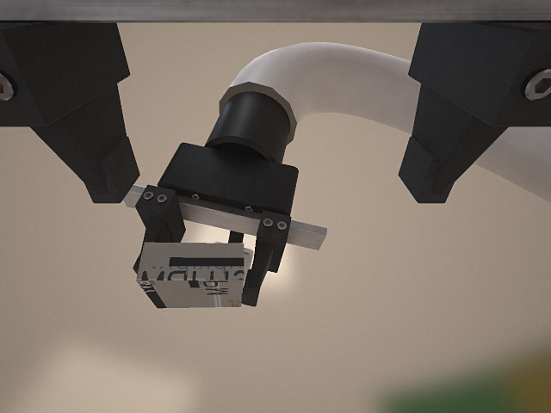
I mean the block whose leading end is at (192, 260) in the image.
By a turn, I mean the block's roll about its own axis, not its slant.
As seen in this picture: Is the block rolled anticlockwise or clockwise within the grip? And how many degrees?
14.3° anticlockwise
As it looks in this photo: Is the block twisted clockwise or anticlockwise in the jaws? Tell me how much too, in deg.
14.3° anticlockwise
